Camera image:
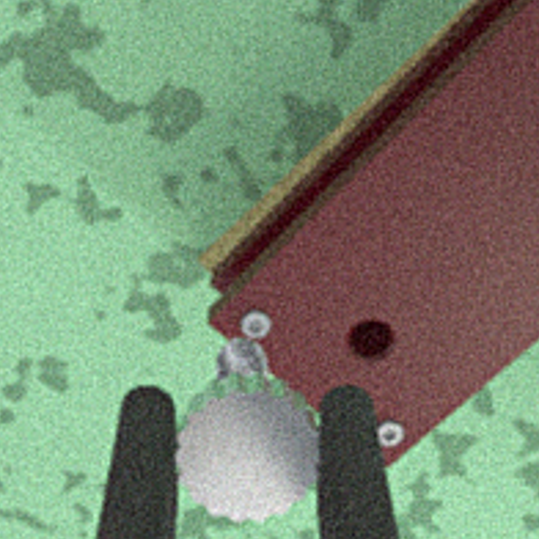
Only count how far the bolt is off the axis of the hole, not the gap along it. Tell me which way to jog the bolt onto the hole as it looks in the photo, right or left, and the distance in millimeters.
Right, 18 millimeters

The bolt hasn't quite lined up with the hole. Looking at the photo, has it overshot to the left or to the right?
It has overshot to the left.

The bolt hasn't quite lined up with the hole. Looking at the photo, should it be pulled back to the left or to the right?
It should be pulled back to the right.

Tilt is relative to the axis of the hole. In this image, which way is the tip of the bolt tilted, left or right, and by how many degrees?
Left, 3 degrees

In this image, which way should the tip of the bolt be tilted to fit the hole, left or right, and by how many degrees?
Right, 3 degrees

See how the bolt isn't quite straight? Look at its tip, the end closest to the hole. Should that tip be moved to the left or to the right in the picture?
Right

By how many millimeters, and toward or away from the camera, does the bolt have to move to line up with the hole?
25 mm away from the camera.

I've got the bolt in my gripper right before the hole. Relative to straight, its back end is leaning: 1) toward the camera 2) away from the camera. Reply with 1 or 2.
1
